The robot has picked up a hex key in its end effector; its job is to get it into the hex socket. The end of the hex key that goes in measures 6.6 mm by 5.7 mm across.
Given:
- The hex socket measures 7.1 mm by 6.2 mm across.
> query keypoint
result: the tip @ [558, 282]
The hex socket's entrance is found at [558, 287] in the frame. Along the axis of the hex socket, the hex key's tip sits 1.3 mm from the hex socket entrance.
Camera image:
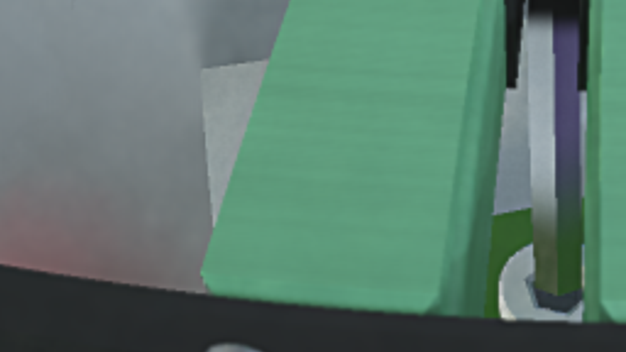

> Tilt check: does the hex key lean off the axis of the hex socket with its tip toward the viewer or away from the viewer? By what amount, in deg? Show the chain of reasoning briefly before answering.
Tip at [558, 282]
30 mm back along its center line: [554, 64]
If it were straight, that would be at [568, 134]
The difference has a component of 83.1 px away from the viewer
At about 7.17 px/mm, that's 83.1 / 7.17 = 11.6 mm
Its back end leans asin(11.6 / 30) = 23° that way, so its tip points toward the viewer
Answer: 23° toward
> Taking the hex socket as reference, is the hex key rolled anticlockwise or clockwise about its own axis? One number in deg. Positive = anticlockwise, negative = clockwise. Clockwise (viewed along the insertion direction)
-18
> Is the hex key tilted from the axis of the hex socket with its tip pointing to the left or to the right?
Right
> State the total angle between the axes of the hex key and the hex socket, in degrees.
23
